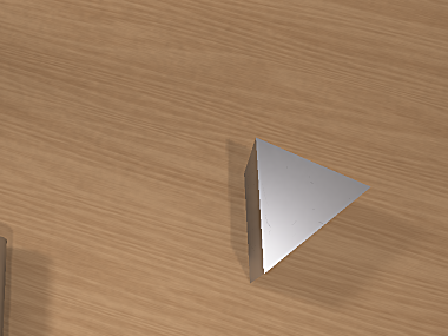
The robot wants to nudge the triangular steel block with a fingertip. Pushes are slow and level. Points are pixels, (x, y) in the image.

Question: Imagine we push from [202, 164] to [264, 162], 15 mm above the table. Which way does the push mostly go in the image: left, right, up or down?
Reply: right

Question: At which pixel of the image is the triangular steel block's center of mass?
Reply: [285, 211]

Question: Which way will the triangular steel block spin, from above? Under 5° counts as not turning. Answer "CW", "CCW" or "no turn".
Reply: CW
